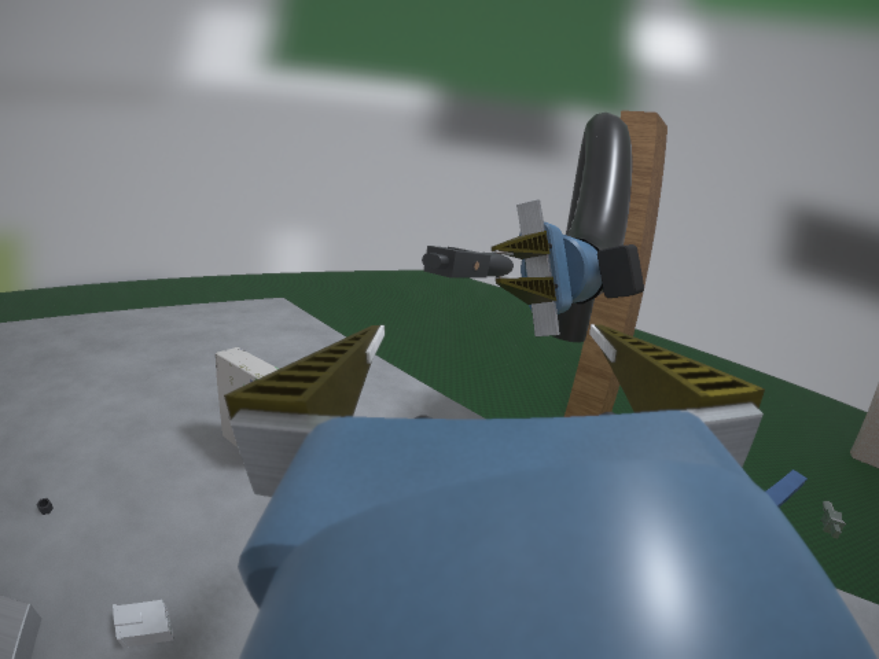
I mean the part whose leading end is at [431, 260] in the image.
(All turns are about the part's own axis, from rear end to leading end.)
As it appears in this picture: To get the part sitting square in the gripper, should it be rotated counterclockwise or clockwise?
Counterclockwise
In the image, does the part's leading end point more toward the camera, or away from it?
Toward
